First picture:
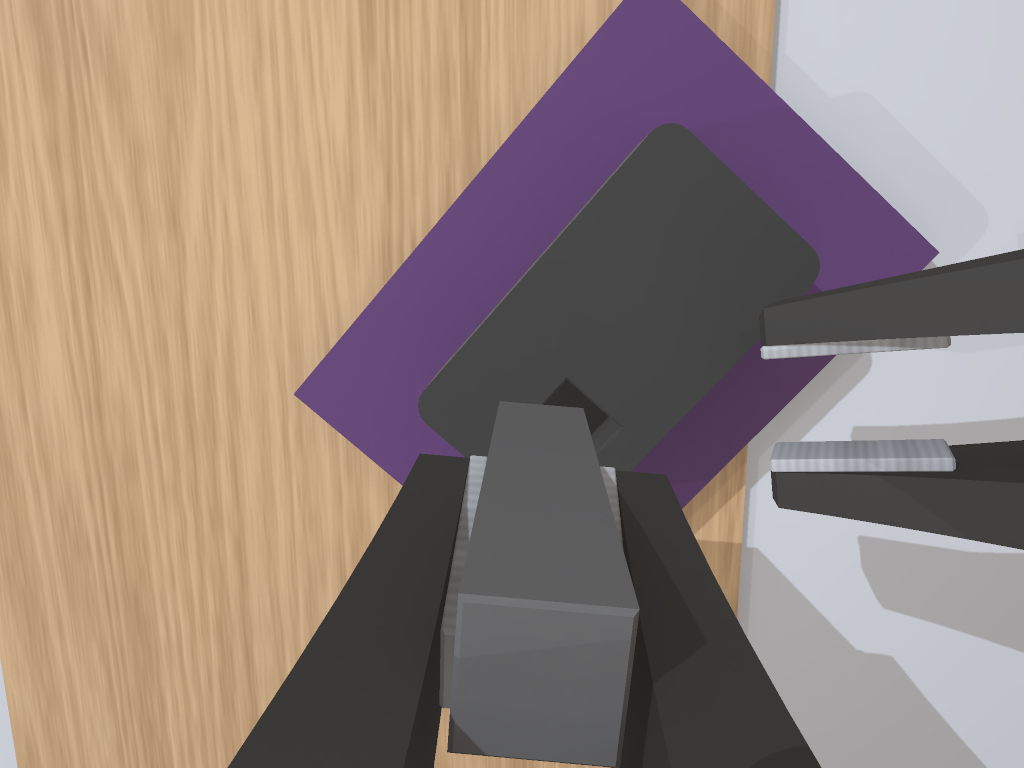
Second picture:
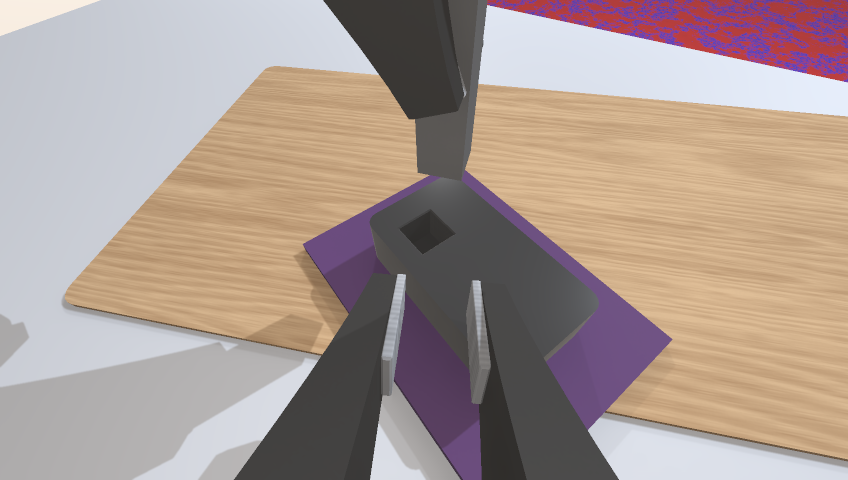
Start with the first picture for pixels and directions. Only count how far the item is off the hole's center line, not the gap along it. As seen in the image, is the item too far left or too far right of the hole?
Too far left

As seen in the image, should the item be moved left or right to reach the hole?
Right

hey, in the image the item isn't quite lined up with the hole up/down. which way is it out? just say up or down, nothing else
up

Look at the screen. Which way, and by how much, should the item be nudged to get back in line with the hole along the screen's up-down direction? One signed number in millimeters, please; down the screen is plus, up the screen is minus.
+5.3 mm
